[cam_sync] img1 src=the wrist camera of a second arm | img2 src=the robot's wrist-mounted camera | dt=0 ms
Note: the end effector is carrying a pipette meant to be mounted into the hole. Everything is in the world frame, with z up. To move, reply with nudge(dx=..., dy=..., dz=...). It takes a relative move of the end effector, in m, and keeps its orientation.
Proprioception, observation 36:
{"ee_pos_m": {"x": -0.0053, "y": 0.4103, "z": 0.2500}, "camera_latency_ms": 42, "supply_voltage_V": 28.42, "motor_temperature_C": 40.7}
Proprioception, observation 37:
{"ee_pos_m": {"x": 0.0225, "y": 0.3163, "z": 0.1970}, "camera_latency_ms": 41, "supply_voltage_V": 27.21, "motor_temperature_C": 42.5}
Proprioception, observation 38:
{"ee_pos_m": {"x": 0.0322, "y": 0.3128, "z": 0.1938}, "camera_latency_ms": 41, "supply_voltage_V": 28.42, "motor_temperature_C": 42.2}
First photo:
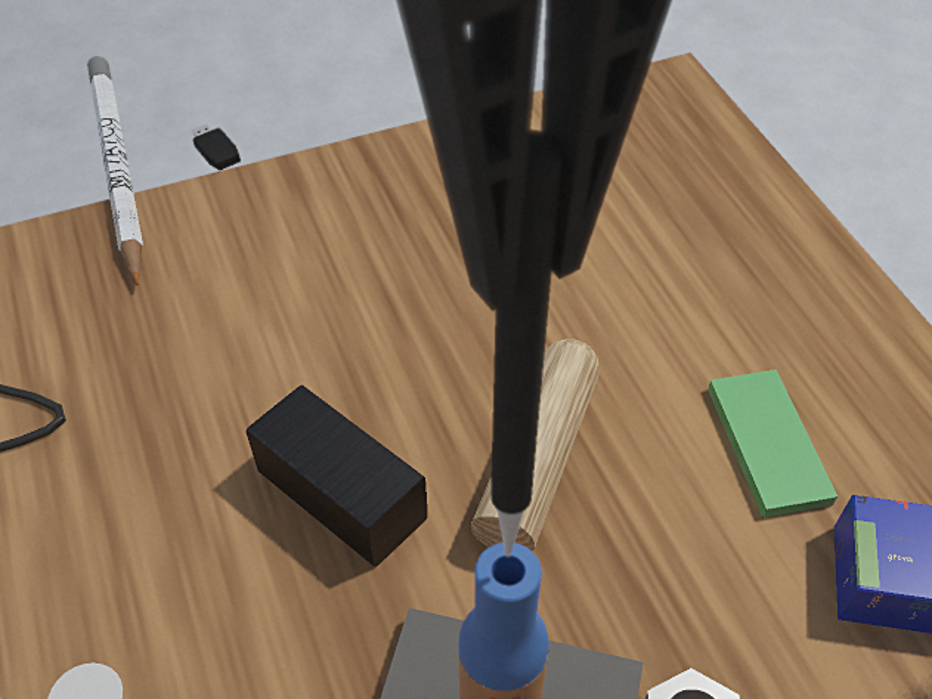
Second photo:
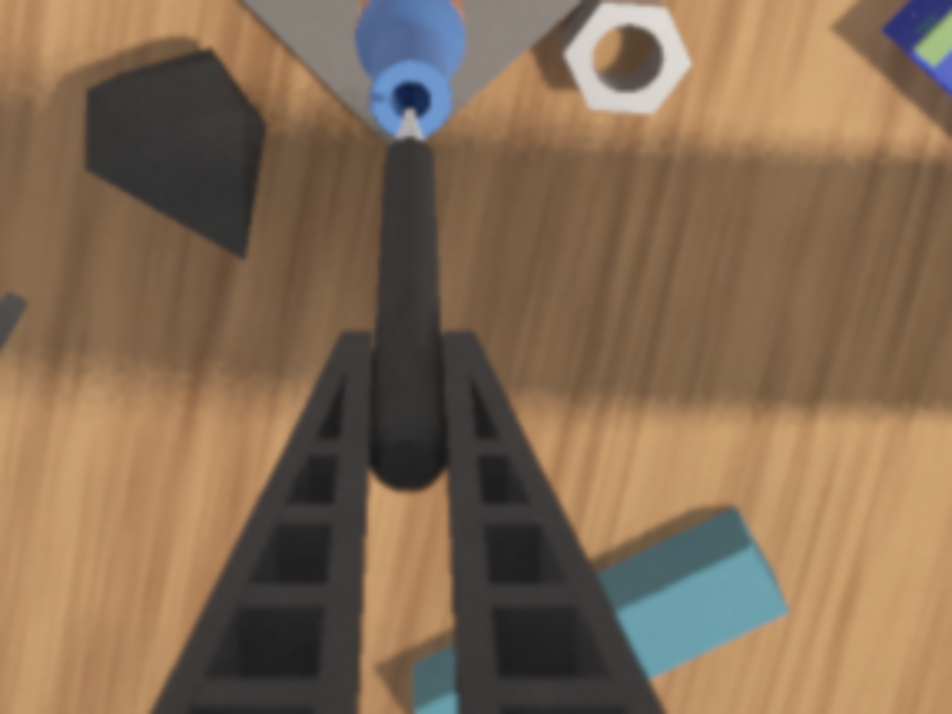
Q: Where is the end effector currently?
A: {"x": 0.0322, "y": 0.3128, "z": 0.1938}

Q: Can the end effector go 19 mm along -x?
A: nudge(dx=-0.0190, dy=0.0000, dz=0.0000)

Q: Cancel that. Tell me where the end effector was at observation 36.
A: {"x": -0.0053, "y": 0.4103, "z": 0.2500}

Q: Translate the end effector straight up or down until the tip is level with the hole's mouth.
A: nudge(dx=0.0000, dy=0.0000, dz=-0.0063)
